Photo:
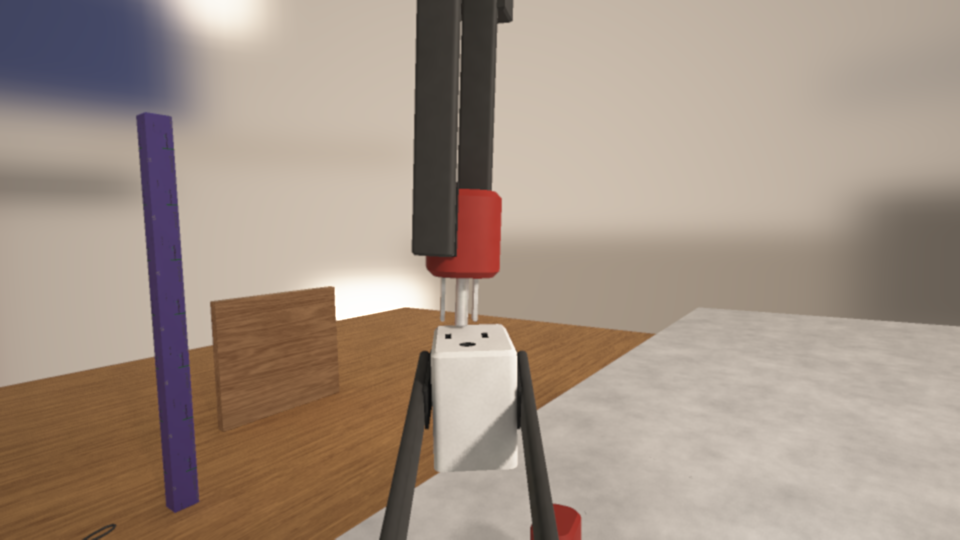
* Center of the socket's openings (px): (467, 339)
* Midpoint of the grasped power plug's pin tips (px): (459, 322)
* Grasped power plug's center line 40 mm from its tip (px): (462, 217)
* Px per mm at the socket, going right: 3.0
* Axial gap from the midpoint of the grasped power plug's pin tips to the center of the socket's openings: 0.8 mm
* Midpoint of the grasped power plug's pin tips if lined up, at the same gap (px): (466, 337)
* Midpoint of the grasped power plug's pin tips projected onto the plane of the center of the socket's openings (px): (459, 324)

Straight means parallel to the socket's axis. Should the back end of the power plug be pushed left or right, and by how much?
Left, 3°

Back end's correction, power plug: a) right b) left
b

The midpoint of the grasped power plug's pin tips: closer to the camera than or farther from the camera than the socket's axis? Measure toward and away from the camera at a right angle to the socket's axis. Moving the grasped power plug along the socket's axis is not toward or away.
Farther

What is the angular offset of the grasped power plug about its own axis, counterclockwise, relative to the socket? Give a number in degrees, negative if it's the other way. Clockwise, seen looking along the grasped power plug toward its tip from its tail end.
5

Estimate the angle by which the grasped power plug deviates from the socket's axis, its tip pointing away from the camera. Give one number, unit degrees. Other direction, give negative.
-2

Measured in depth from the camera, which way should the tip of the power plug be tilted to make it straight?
Away from the camera
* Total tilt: 4°
